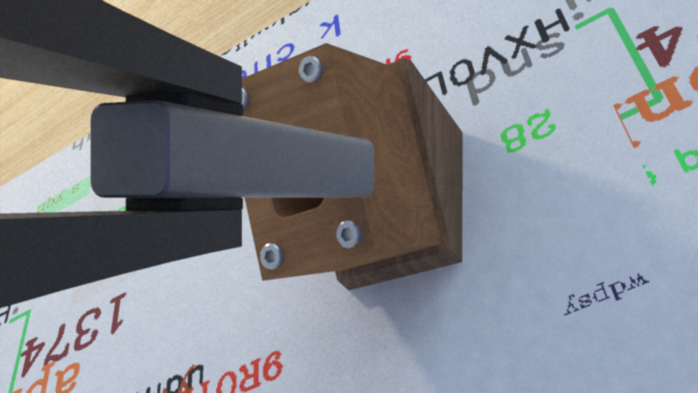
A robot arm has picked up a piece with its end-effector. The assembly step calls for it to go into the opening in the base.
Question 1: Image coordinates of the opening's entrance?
(293, 183)

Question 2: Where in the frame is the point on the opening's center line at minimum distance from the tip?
(278, 182)

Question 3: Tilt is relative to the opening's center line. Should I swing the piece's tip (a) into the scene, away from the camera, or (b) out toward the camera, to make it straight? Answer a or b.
b

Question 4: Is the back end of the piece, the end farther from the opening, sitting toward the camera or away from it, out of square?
Toward the camera

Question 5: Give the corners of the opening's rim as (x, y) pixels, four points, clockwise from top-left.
(262, 162), (311, 145), (325, 204), (275, 220)

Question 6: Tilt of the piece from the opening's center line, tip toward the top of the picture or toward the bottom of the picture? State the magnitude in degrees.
0 degrees

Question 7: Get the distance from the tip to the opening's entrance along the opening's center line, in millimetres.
7.0

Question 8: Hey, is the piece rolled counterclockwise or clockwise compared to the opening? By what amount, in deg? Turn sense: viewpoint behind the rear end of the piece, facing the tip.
15 degrees clockwise

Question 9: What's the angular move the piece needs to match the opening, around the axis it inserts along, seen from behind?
15 degrees counterclockwise

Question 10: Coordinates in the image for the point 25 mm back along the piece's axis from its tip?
(304, 164)

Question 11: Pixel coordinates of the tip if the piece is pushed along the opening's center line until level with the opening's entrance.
(361, 169)

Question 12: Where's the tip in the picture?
(347, 168)

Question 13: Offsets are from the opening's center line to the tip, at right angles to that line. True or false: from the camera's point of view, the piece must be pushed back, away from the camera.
True

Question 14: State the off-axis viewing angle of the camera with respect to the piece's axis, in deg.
22
